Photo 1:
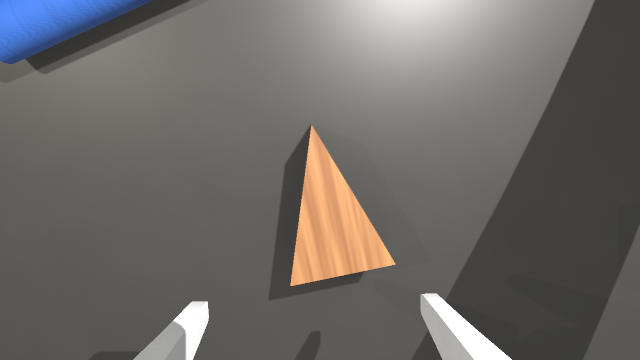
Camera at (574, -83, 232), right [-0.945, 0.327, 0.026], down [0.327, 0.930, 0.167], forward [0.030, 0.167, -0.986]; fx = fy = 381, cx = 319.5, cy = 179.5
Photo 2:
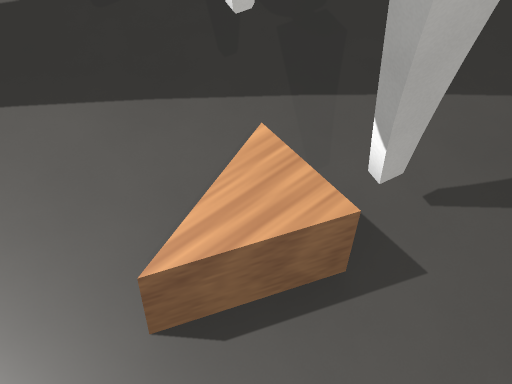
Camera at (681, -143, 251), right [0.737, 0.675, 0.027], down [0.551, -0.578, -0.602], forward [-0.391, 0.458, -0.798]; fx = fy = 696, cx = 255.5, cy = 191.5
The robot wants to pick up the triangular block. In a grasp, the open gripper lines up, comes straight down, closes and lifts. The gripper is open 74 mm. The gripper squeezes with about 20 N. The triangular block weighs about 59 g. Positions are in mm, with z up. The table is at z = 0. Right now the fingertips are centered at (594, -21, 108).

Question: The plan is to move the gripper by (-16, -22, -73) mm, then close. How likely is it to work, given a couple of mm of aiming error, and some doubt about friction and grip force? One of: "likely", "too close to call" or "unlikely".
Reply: likely

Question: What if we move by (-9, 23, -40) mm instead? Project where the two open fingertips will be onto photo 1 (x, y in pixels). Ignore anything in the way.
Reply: (269, 303) and (429, 298)

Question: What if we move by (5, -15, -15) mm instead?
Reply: (192, 260) and (385, 253)

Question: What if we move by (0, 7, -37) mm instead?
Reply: (236, 282) and (401, 276)

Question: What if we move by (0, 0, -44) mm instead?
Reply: (232, 262) and (393, 256)
